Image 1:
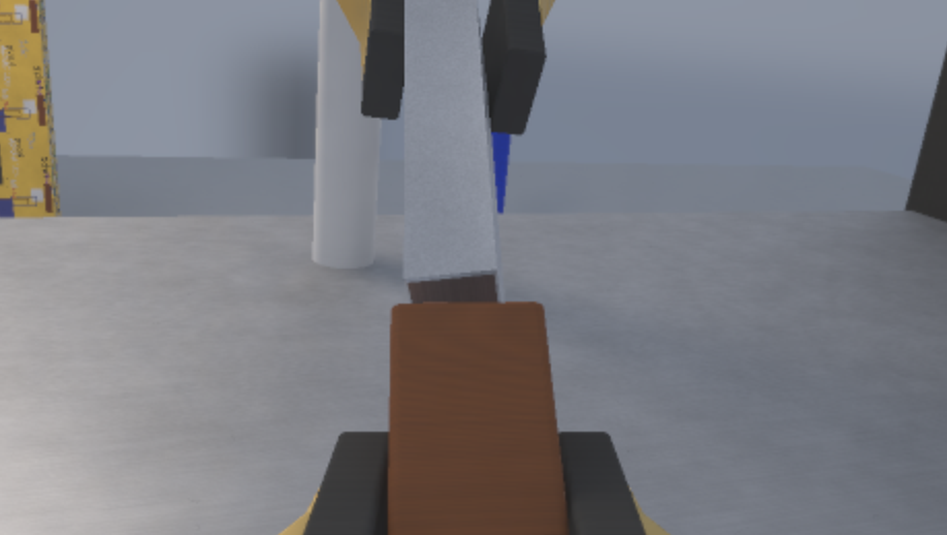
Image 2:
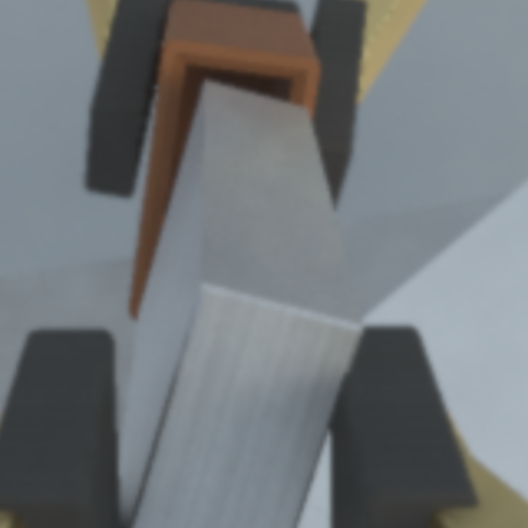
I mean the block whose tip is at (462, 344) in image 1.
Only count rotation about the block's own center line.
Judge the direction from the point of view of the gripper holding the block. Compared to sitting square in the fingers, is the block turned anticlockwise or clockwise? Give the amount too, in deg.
16.6° clockwise

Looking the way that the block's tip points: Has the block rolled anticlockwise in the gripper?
no

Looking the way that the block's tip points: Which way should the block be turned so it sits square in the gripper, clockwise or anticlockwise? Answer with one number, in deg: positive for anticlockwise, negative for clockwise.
+16.6

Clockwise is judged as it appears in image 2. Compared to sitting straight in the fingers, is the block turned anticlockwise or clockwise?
clockwise
